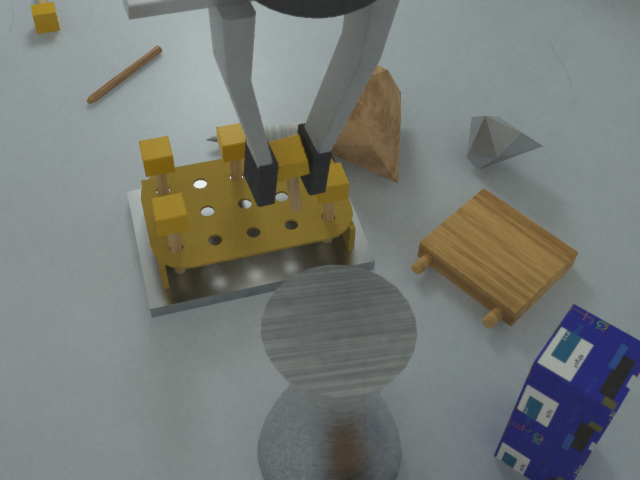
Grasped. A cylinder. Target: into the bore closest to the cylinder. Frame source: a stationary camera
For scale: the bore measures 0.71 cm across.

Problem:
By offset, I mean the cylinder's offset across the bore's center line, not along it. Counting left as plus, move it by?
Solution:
2.8 mm

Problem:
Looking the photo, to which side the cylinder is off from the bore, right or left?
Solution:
Right

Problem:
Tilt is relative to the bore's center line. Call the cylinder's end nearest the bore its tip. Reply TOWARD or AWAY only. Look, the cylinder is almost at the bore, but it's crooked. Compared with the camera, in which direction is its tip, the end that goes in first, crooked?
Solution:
AWAY

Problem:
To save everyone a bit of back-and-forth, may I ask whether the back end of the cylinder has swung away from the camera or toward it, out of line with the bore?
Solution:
Toward

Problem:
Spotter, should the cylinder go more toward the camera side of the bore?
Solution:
No

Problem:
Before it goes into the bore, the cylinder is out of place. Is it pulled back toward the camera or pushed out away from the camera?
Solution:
Pulled back

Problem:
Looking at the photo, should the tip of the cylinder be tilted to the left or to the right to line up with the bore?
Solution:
To the left.

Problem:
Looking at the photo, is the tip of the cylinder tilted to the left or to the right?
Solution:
To the right.

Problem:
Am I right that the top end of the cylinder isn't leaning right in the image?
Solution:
Yes
